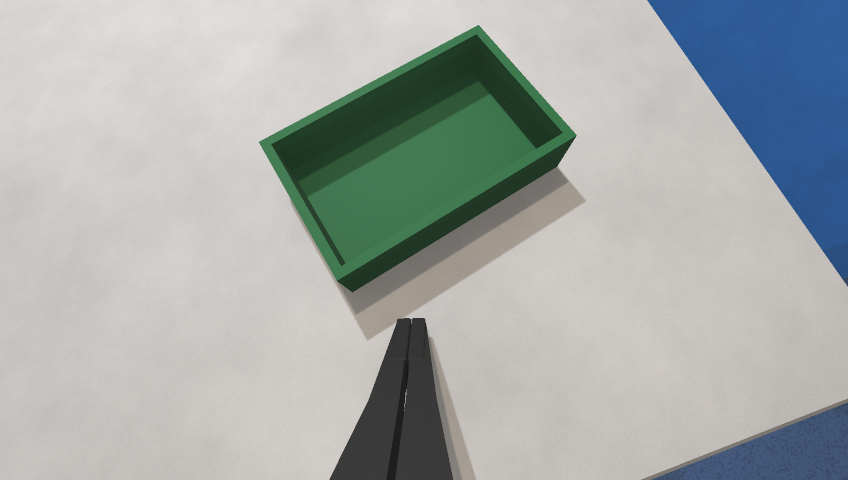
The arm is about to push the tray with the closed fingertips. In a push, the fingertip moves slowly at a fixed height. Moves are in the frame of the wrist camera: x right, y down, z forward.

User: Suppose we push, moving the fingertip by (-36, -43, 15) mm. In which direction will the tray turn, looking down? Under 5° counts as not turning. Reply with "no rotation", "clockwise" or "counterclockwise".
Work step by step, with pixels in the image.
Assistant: The push goes from (411, 331) to (332, 227).
In the image, it goes mostly up.
The center of mass is at (417, 159). Projected to the push's height, it's at (418, 163).
The push's line passes left of the center of mass.
Pushing up, left of the center of mass, turns it clockwise.
Answer: clockwise

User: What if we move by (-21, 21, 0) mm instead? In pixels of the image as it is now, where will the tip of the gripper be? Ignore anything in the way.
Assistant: (360, 381)

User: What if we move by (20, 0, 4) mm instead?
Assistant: (460, 329)
